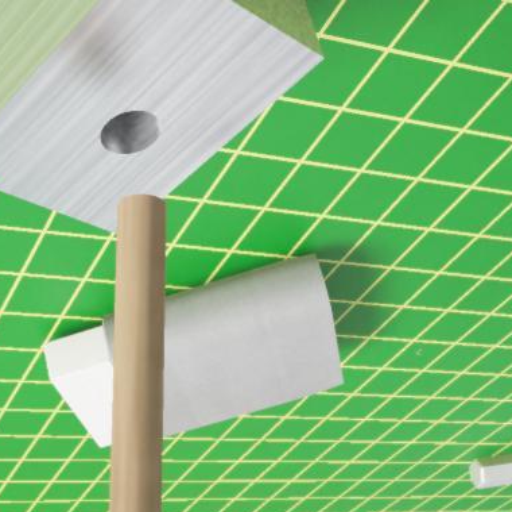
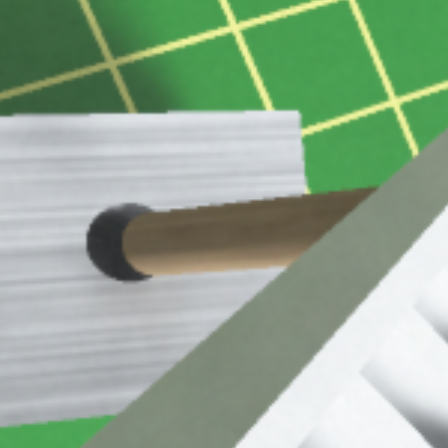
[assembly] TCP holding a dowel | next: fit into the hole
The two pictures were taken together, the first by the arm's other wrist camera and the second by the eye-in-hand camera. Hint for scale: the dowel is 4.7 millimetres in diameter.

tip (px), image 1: (142, 205)
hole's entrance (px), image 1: (130, 132)
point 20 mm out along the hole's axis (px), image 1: (171, 302)
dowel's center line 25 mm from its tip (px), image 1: (136, 459)
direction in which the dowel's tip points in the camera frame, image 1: [0.02, -0.98, 0.22]
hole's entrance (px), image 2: (130, 242)
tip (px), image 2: (154, 243)
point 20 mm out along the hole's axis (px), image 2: (180, 223)
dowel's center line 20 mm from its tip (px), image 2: (298, 230)
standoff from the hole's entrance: 9.1 mm
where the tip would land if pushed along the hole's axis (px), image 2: (133, 251)
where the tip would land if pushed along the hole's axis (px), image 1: (124, 131)
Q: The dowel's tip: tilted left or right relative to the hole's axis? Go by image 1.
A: right
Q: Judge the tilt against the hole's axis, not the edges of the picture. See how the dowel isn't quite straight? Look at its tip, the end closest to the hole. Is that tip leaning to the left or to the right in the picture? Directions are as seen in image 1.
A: Right
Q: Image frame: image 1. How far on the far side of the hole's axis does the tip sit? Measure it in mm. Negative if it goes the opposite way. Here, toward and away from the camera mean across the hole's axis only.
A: -0.4
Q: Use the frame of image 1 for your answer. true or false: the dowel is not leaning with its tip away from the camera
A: true
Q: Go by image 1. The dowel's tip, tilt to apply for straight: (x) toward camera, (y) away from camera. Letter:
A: y
